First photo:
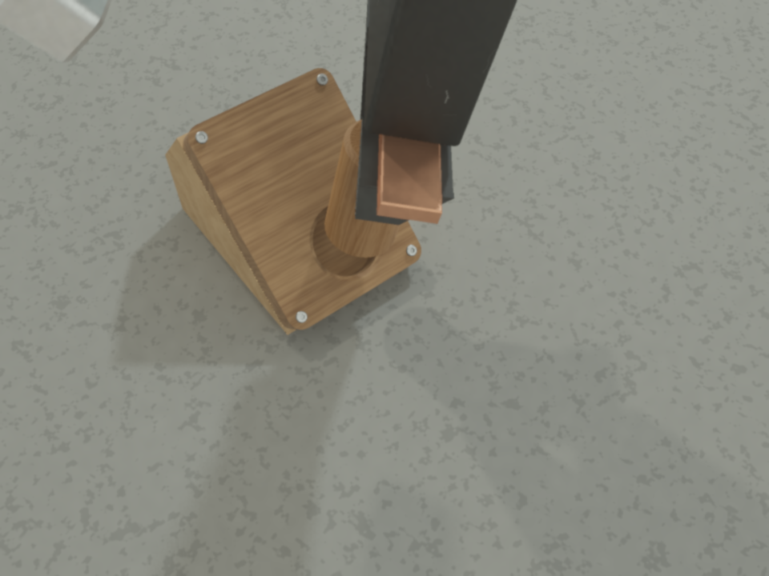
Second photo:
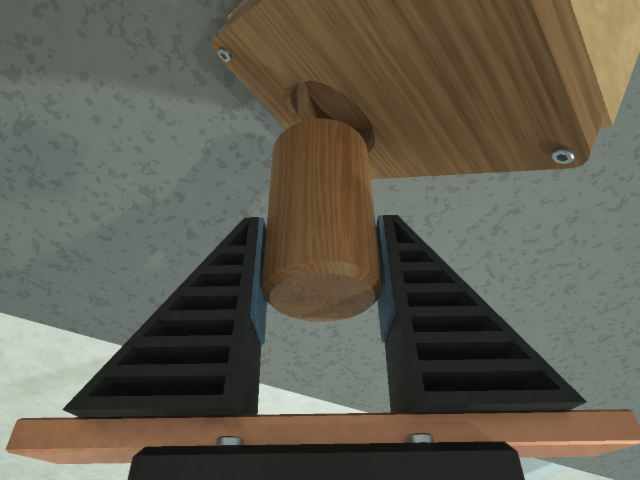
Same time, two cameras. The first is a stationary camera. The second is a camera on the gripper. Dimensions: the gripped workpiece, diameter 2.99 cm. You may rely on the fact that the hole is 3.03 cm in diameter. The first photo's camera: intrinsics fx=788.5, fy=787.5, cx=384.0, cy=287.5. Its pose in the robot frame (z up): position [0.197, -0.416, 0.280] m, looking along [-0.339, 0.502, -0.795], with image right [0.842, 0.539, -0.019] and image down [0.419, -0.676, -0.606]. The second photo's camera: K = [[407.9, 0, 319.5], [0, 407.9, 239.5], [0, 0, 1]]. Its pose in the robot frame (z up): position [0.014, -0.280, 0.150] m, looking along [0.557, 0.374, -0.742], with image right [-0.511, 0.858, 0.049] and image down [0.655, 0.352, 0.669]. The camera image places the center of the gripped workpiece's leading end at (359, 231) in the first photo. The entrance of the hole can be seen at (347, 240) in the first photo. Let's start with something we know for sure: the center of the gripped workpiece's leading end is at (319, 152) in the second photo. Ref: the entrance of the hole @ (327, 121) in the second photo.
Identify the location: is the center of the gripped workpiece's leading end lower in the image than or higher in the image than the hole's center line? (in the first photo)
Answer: Higher

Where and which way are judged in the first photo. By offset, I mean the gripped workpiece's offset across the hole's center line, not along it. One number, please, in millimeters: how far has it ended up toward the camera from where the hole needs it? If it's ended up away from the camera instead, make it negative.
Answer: -1.8 mm

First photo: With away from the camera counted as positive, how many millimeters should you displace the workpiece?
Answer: -1.8 mm

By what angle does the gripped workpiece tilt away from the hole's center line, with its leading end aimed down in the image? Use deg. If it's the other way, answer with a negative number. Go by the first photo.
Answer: 33
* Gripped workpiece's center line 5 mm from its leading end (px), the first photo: (361, 223)
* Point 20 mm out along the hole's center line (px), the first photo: (365, 236)
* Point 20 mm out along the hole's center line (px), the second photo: (297, 169)
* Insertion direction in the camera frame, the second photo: [0.48, -0.83, 0.29]
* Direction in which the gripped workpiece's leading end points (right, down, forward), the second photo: [-0.01, -0.82, 0.57]
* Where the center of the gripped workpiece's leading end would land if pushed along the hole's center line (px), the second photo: (336, 126)
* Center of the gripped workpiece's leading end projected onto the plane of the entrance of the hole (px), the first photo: (350, 233)

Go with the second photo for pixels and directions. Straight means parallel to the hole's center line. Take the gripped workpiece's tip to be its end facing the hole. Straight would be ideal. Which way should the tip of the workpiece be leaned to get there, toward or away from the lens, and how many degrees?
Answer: Toward the lens, 25°

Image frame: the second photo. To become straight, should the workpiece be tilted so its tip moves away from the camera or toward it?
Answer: It should be tilted so its tip moves toward the camera.
